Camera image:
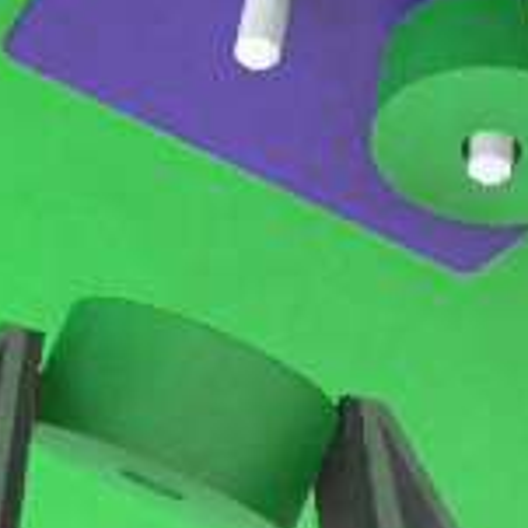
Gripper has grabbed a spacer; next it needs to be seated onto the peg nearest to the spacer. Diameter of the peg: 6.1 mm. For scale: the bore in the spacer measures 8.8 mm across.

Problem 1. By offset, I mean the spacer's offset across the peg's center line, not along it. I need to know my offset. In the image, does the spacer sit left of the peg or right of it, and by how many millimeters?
Right of it, 1.6 mm

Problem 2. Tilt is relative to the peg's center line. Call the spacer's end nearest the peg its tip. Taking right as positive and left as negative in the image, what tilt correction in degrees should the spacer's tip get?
-11.3°

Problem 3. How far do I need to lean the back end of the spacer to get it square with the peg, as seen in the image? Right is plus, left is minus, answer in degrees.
11.3°

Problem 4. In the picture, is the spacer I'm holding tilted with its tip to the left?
No

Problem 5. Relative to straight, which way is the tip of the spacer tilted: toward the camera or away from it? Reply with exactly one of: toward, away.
toward

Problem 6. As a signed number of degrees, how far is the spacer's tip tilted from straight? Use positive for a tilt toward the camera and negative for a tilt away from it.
+18.8°

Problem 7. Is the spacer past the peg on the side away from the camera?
Yes
